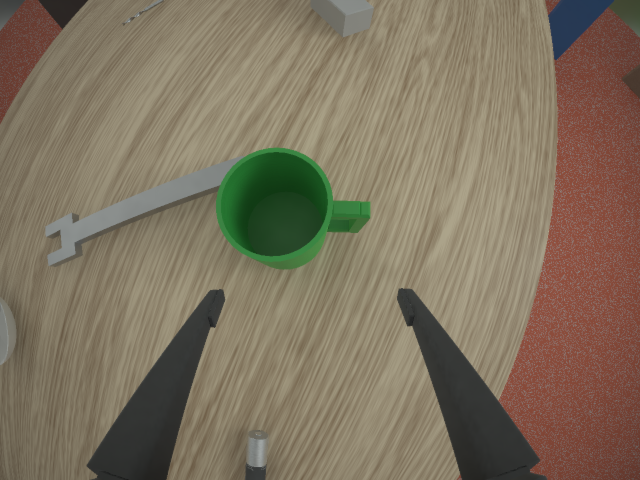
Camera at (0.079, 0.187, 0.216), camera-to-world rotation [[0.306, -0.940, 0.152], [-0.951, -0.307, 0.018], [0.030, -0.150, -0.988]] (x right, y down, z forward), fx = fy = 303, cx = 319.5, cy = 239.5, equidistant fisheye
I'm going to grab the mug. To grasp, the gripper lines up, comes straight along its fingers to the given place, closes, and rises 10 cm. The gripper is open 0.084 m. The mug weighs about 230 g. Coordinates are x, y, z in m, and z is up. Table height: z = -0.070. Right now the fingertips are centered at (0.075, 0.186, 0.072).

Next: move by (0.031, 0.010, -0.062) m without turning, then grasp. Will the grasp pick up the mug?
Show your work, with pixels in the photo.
Open fingertips: (250, 245) and (370, 244)
Their height above the table: 0.079 m
Way in: a finger hits the mug at (244, 253).
Answer: No.
